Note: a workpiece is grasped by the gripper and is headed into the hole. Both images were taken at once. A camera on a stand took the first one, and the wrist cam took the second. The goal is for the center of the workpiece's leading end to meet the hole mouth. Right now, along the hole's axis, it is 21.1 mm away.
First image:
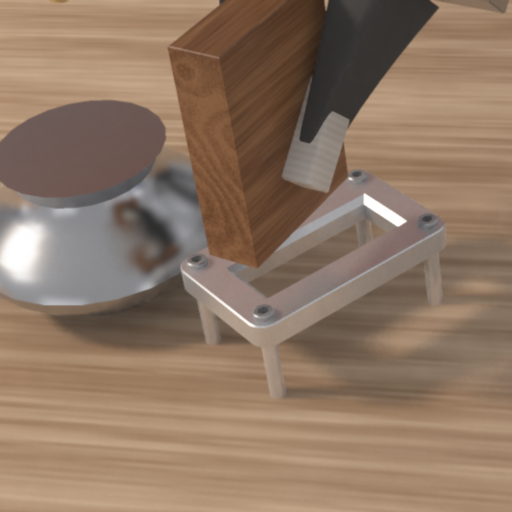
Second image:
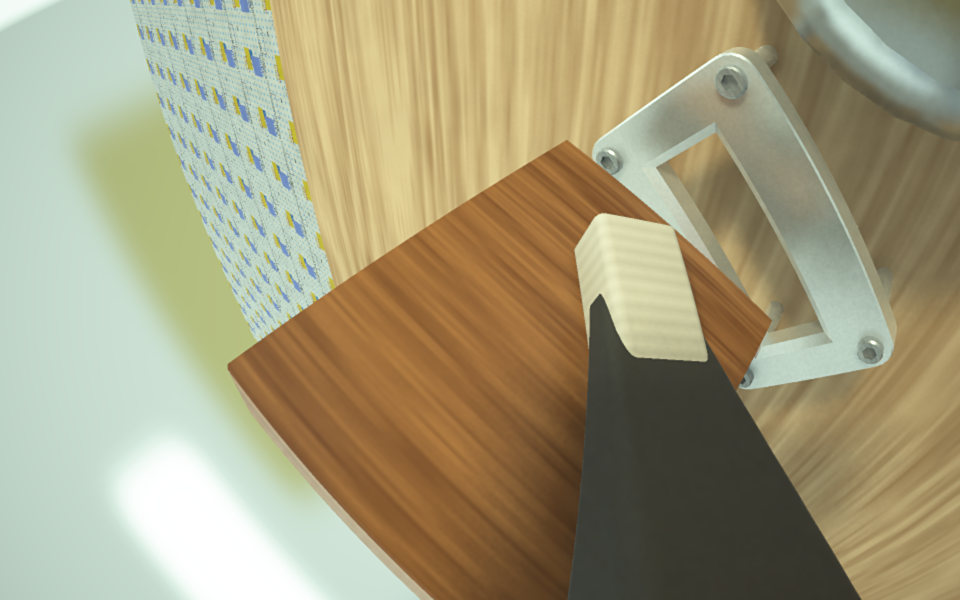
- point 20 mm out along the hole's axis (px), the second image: (709, 303)
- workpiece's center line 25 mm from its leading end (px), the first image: (269, 145)
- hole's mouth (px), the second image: (741, 253)
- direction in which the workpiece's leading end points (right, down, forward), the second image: [0.66, -0.54, 0.52]
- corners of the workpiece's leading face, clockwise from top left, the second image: (568, 139), (772, 319), (719, 360), (539, 198)
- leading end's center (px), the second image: (650, 252)
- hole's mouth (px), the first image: (317, 244)
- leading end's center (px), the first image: (280, 215)
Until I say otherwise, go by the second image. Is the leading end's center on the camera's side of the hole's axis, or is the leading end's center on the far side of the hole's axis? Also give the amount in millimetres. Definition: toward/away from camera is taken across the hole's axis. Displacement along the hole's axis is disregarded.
1 mm to the camera's side
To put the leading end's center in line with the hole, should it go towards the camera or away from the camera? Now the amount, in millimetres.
1 mm away
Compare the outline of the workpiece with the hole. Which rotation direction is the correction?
Clockwise
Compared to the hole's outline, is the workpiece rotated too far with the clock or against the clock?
against
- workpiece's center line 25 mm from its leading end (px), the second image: (578, 328)
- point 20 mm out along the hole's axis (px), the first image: (308, 192)
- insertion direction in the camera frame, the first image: [0.10, 0.79, 0.60]
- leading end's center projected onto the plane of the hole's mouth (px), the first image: (290, 271)
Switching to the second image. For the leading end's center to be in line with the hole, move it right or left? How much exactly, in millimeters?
15 mm right
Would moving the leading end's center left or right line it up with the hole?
right
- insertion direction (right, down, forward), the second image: [0.66, -0.54, 0.52]
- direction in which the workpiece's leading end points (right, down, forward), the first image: [0.10, 0.79, 0.60]
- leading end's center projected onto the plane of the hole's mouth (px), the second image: (691, 206)
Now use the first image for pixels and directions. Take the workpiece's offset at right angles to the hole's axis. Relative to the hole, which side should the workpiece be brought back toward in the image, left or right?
Right
